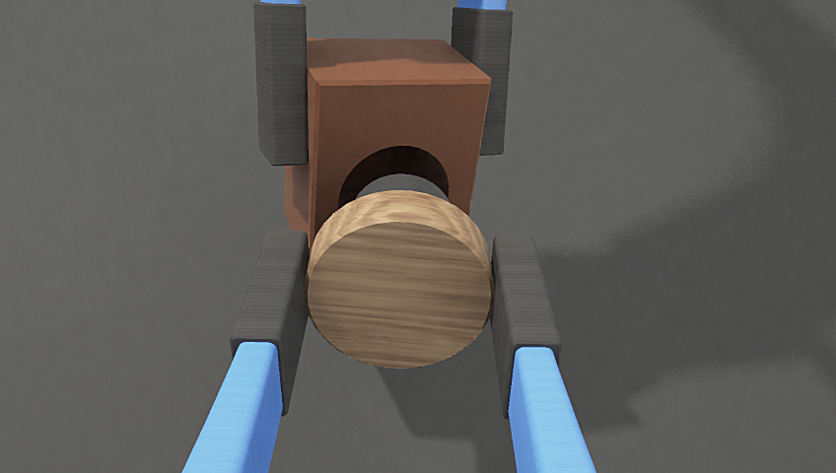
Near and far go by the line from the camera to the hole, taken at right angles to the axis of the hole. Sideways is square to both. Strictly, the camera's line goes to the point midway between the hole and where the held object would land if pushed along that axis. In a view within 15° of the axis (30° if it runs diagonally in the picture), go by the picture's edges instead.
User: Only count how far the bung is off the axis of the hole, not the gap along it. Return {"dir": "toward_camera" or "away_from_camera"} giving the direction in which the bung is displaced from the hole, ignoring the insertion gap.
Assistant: {"dir": "away_from_camera"}
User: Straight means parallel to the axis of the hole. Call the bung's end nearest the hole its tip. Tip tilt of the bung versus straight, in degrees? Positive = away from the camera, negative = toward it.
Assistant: +10°
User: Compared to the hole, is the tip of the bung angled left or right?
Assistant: Right.
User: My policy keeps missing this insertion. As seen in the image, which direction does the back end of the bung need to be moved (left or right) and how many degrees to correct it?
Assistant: Right, 17 degrees
